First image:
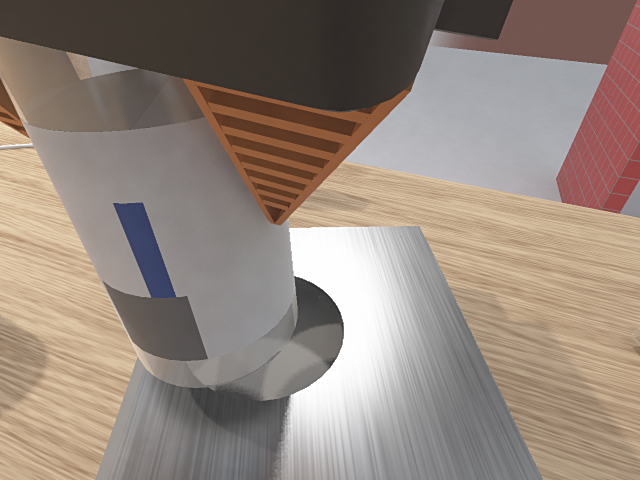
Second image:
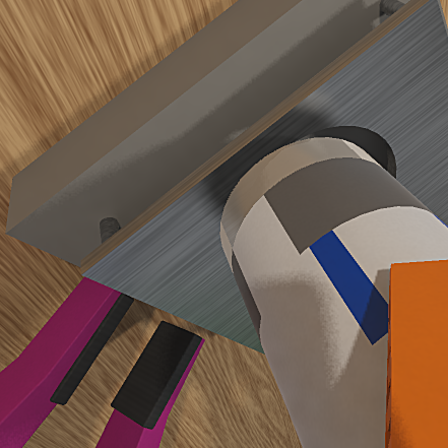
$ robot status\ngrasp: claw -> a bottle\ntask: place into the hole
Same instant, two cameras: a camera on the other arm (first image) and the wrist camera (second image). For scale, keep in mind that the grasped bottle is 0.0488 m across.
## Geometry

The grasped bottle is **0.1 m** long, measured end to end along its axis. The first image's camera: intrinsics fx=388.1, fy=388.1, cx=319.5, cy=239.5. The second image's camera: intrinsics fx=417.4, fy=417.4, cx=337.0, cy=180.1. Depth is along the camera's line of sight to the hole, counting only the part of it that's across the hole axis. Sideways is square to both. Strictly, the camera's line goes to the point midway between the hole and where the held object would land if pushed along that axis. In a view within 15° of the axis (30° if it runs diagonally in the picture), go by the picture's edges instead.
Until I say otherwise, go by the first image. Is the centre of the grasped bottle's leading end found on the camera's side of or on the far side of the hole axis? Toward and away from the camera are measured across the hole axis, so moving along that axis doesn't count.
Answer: camera's side
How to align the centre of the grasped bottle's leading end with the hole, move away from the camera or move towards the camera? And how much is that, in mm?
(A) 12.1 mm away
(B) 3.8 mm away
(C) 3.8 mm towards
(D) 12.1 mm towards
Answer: B
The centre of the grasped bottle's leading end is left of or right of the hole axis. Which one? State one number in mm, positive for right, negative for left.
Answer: -14.0
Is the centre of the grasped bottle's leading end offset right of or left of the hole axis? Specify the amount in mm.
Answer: 14.0 mm left
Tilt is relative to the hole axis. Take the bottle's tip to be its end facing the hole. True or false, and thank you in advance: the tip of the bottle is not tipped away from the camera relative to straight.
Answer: True
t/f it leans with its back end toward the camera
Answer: false
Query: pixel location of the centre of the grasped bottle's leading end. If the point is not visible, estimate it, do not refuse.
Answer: (220, 322)
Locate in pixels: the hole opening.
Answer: (265, 326)
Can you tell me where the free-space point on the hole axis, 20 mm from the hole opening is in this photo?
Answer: (261, 284)
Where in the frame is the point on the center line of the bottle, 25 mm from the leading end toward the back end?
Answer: (203, 259)
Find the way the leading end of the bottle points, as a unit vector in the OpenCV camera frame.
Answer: [0.04, 0.81, 0.59]
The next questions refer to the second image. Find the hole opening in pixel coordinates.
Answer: (325, 200)
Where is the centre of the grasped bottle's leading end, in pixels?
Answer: (304, 211)
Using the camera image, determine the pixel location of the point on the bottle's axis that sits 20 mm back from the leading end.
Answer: (335, 256)
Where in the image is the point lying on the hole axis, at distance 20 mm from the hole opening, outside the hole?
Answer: (355, 241)
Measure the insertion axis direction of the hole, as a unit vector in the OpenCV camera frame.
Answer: [-0.46, -0.57, 0.68]
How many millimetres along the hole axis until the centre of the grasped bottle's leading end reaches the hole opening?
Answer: 10.1 mm
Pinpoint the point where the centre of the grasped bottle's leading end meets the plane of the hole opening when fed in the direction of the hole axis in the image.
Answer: (290, 190)
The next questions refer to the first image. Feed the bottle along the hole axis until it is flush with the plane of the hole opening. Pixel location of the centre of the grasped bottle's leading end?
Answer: (224, 342)
